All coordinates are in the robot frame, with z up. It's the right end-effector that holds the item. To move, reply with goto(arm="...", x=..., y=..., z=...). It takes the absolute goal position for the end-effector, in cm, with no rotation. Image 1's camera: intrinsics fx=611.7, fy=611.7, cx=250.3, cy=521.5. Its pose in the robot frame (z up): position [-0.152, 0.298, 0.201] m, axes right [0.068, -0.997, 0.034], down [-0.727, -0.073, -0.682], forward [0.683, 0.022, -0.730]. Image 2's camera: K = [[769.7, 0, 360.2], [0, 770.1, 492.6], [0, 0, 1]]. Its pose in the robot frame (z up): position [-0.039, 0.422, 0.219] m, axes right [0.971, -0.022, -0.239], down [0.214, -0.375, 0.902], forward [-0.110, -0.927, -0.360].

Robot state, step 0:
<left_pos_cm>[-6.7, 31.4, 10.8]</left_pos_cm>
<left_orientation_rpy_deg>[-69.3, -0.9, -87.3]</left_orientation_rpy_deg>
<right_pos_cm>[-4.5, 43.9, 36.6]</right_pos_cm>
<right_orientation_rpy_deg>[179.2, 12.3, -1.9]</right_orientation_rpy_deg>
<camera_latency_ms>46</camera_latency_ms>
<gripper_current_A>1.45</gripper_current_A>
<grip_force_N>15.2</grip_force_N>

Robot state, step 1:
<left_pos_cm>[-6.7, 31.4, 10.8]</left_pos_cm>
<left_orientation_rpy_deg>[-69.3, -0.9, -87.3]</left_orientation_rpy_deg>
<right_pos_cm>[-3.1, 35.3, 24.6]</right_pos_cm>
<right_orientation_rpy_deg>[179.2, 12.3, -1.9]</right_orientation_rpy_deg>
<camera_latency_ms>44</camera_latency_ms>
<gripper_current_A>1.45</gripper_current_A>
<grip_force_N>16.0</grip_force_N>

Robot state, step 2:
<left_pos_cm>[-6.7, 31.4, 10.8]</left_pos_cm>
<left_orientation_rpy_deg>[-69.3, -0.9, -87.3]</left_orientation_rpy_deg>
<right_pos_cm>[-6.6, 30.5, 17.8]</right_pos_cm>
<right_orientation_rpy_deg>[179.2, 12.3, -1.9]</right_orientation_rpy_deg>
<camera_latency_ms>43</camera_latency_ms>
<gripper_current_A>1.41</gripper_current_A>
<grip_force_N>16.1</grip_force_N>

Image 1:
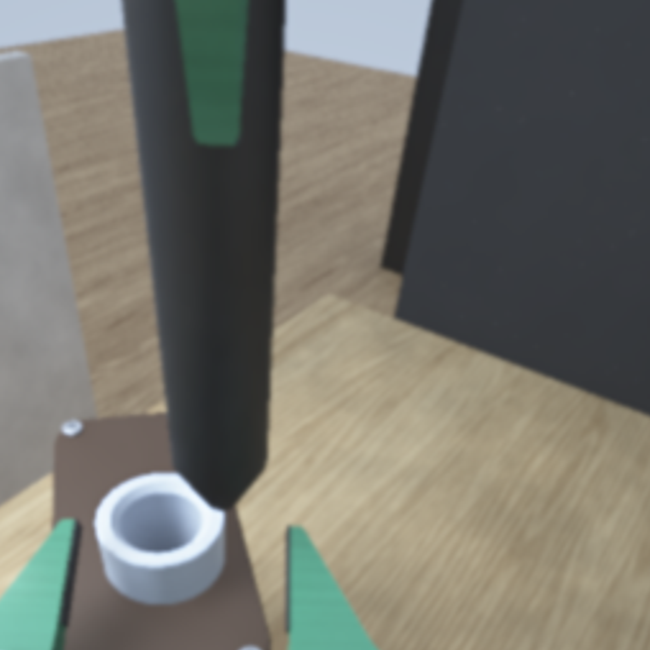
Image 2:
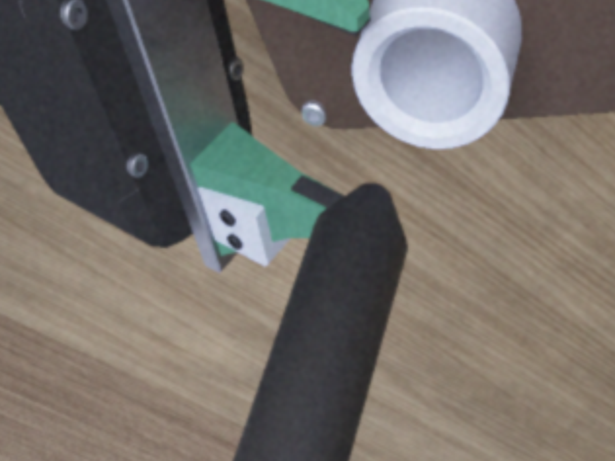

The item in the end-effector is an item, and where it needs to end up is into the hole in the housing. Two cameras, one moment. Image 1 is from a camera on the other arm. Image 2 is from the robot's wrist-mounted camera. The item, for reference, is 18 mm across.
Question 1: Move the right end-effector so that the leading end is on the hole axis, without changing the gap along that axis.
goto(arm="right", x=-5.9, y=31.9, z=17.8)

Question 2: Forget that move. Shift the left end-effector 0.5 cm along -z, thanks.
goto(arm="left", x=-6.7, y=31.4, z=10.3)

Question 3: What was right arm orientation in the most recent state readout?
[179.2, 12.3, -1.9]

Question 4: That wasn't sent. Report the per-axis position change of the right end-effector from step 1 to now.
[-3.5, -4.8, -6.8]
